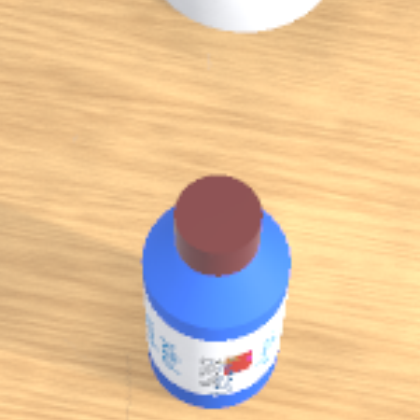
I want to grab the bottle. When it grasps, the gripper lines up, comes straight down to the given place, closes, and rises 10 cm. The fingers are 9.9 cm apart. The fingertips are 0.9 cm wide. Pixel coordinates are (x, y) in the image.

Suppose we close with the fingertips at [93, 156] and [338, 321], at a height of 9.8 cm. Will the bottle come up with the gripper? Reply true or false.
true
